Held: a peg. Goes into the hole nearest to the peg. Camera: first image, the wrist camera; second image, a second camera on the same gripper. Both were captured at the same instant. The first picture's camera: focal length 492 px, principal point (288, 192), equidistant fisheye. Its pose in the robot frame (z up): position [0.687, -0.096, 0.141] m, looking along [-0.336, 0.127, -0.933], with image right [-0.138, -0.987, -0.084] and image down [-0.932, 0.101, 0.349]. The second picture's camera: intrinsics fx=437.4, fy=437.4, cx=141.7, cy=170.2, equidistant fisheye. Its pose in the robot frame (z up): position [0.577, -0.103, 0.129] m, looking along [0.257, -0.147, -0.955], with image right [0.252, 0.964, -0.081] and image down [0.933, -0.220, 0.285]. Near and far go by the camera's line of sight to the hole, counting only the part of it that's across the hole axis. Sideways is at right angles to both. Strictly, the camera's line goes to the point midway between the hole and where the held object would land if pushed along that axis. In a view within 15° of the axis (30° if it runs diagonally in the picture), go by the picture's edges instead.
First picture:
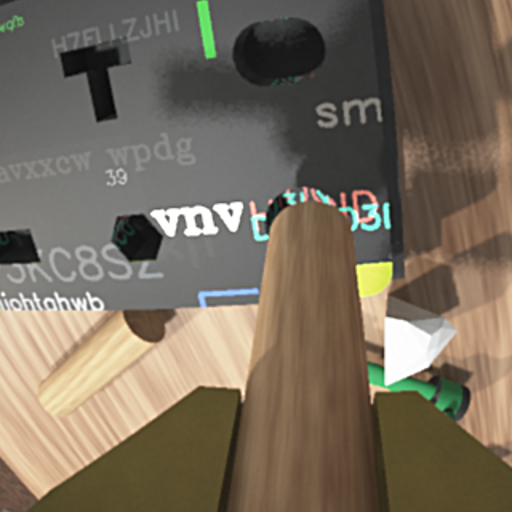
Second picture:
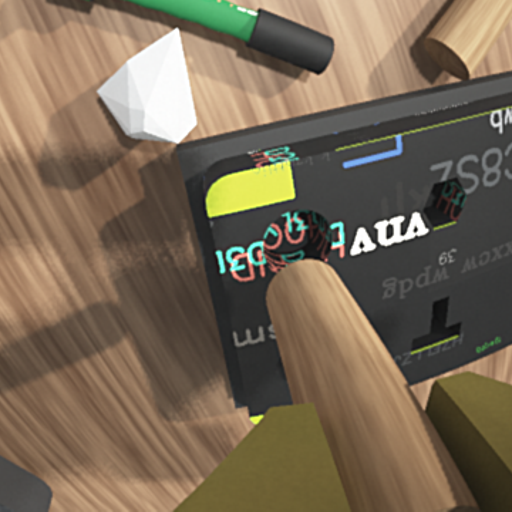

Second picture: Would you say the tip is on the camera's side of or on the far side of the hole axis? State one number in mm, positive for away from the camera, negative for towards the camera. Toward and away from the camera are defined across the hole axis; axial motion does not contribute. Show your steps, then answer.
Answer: The second picture: tip at (303, 295), hole at (298, 244)
The first picture: tip at (311, 237), hole at (303, 224)
Let g be the gap along the axis, d the offset away from the second picture's camera, and s the offset to the right in the second picture
s ≈ -4.6 mm
In the second picture it looks 11.6 mm out along the axis: 0.51 g + 0.86 d + 0.03 s = 11.6
In the first picture it looks 2.7 mm out along the axis: 0.41 g - 0.78 d + 0.47 s = 2.7
Solving: g = 17.8 mm, d = 3.1 mm
Answer: 3.1

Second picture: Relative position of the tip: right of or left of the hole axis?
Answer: left

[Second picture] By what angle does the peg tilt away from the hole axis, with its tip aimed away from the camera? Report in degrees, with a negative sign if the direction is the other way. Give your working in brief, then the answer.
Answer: If it were straight, the peg would be seen about 37° from end-on
It's seen about 30° from end-on
Its tail end leans 37 - 30 = 7° towards the camera, so its tip points away from the camera
Answer: 7
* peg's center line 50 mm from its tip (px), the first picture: (307, 419)
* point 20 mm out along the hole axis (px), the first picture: (298, 260)
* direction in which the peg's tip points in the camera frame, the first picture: [0.05, -0.44, 0.89]
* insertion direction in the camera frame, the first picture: [0.08, -0.35, 0.93]
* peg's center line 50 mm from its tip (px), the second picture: (368, 443)
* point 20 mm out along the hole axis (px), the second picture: (318, 281)
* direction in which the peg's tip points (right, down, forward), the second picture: [0.12, -0.19, 0.97]
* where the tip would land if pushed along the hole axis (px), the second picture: (288, 260)
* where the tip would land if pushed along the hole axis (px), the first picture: (314, 207)

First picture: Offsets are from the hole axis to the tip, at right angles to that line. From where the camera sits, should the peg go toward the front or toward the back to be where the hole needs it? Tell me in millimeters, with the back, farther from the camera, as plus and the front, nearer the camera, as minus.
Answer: +5.0 mm

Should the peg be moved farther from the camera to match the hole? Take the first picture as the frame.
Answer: Yes
